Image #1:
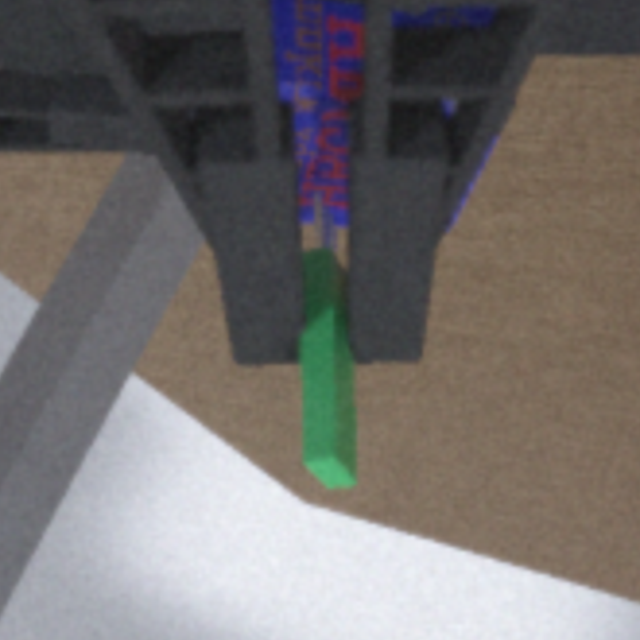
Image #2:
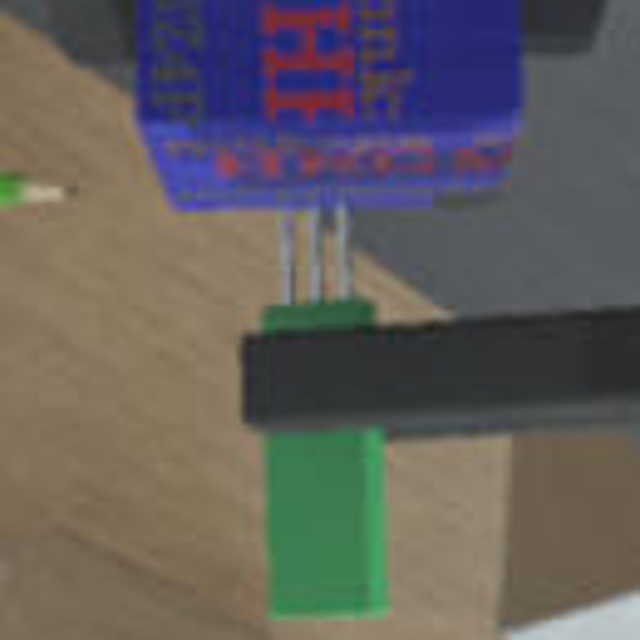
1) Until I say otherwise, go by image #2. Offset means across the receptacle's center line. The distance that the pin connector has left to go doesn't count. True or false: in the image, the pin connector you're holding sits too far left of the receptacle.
True

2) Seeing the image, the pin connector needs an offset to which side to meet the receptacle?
The right

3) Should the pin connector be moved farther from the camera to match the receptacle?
No

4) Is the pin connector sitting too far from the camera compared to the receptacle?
Yes
